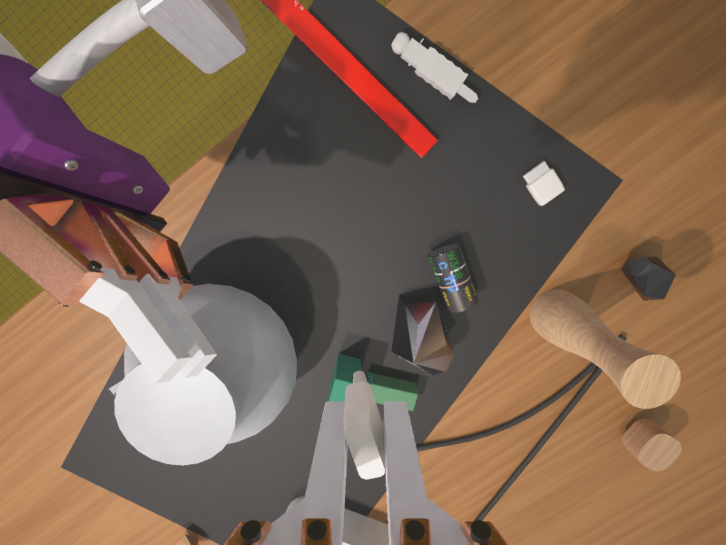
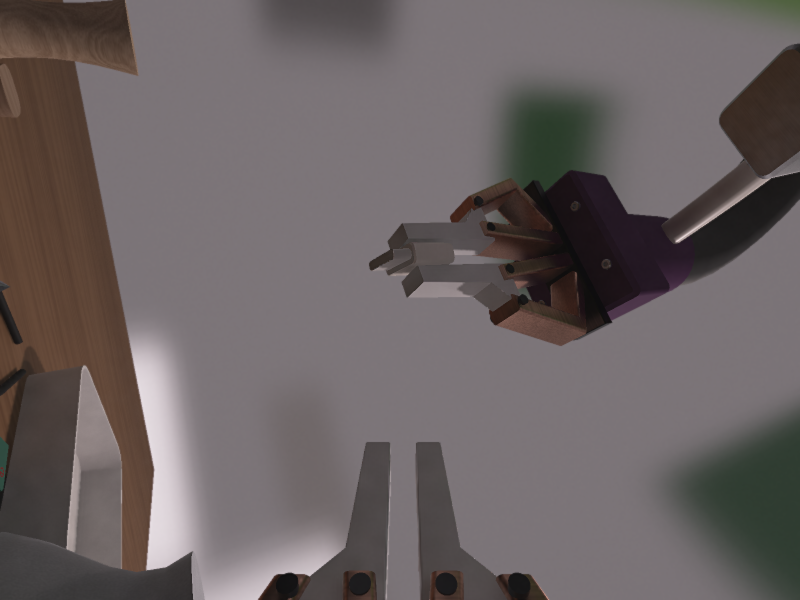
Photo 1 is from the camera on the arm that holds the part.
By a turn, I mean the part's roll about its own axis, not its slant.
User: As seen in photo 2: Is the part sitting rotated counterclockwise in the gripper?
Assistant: no
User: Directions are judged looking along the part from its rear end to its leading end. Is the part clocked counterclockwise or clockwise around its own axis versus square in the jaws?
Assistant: counterclockwise
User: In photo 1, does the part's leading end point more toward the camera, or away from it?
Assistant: away
